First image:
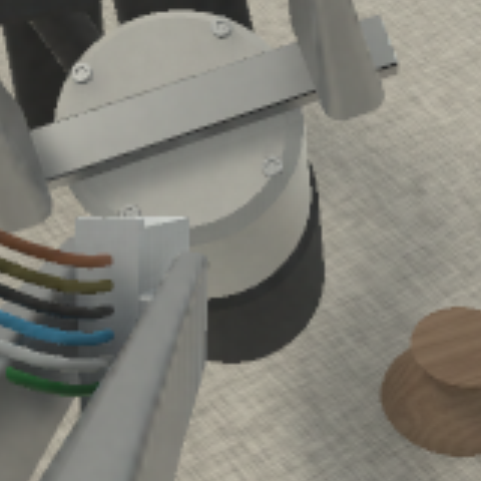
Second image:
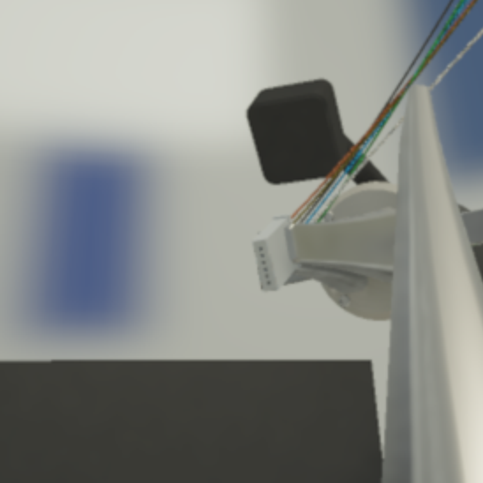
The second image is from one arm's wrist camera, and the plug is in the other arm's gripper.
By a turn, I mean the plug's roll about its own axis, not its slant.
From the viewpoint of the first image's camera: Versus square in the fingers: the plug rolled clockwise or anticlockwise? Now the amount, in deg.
anticlockwise, 6°
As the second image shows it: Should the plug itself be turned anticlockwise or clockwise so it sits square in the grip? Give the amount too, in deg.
anticlockwise, 6°
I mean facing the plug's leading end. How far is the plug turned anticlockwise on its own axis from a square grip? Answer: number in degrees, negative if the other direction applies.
-6
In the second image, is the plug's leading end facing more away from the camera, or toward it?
toward
